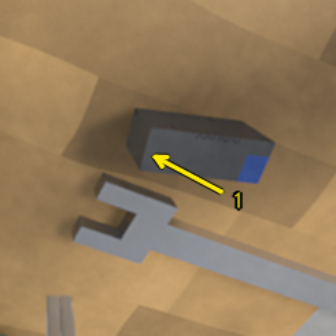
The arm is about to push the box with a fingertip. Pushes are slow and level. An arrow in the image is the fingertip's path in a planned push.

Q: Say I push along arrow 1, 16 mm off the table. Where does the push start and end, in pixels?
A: From (221, 191) to (155, 156)

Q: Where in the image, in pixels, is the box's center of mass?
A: (193, 144)

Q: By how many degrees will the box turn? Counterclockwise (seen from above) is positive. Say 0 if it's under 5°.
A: -11
